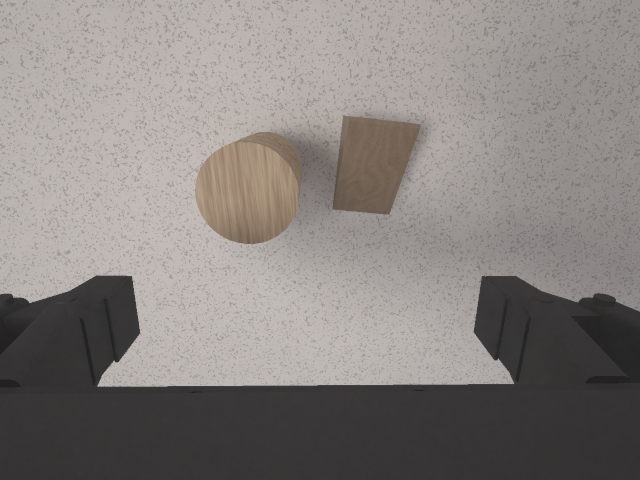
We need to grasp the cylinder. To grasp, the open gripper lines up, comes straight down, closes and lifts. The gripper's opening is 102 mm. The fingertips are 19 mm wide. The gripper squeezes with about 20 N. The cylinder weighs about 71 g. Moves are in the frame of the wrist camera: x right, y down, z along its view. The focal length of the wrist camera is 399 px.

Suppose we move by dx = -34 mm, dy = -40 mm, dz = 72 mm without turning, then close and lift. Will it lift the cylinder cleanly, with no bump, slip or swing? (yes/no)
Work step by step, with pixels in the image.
Open fingertips: (135, 196) and (348, 197)
Their height above the table: 57 mm
Way in: clear.
The fingers overlap it by 22 mm from their tips.
Width at the pads: 43 mm
Once gripped, the pads press on it head-on.
Weight: about 71 g
Center of mass: (258, 179), 6 mm horizontally from the middle of where it's gripped
The pads can hold that.
Answer: yes

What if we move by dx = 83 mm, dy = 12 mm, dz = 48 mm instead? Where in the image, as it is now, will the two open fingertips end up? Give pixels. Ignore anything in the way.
(387, 315) and (627, 315)

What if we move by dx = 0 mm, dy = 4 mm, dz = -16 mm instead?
(108, 330) and (500, 329)
